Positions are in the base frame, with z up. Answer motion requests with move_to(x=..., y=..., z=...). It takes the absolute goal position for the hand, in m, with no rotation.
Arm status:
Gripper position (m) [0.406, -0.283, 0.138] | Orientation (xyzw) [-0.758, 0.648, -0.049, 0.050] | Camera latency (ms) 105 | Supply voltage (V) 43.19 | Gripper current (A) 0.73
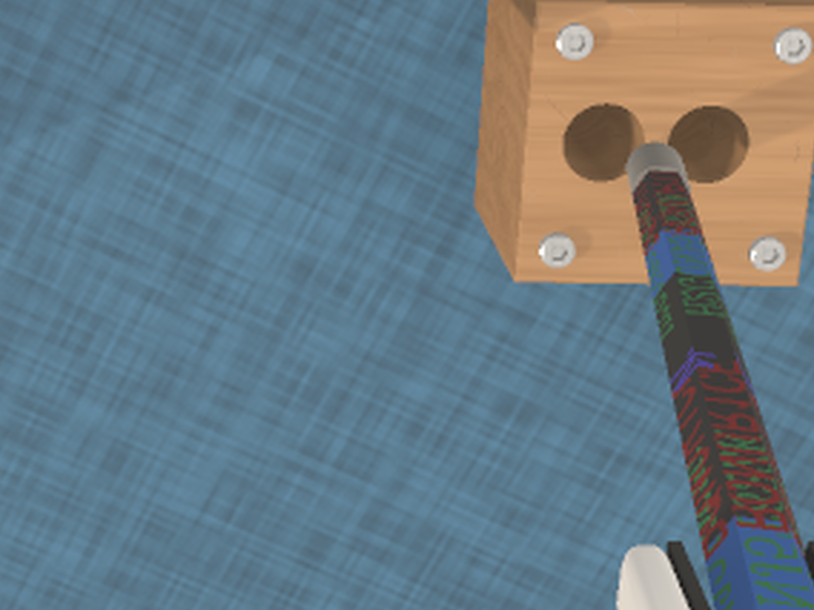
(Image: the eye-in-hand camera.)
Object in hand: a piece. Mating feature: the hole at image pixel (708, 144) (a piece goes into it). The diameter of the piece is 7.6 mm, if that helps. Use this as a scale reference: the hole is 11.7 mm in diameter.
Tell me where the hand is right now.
[0.406, -0.283, 0.138]
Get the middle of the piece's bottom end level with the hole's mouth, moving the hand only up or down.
move_to(x=0.406, y=-0.283, z=0.135)
